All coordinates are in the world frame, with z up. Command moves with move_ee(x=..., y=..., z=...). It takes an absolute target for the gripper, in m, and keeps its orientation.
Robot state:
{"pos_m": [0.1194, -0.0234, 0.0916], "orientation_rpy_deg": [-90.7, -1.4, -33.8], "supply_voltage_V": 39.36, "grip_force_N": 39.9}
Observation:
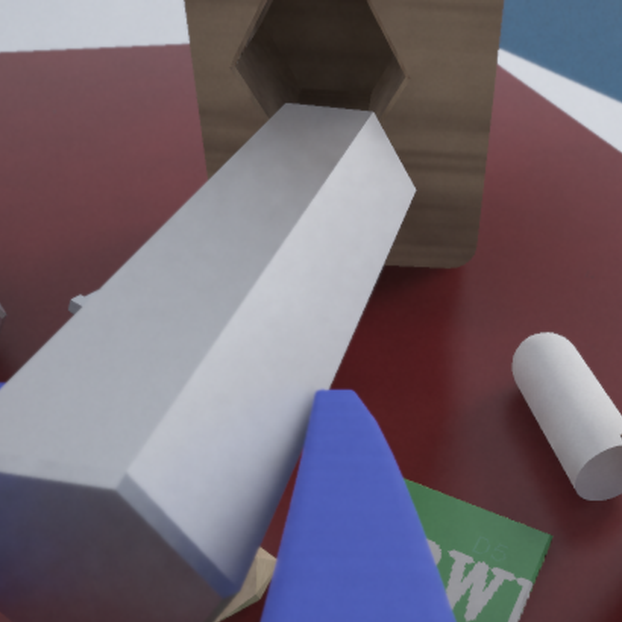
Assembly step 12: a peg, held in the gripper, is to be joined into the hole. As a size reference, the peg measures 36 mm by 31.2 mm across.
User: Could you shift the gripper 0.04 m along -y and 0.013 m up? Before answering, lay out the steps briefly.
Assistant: Now at [0.1194, -0.0234, 0.0916]
Move by [0.0000, -0.0400, 0.0130]
x: 0.1194 + 0.0000 = 0.1194
y: -0.0234 - 0.0400 = -0.0634
z: 0.0916 + 0.0130 = 0.1046
Answer: move_ee(x=0.1194, y=-0.0634, z=0.1046)
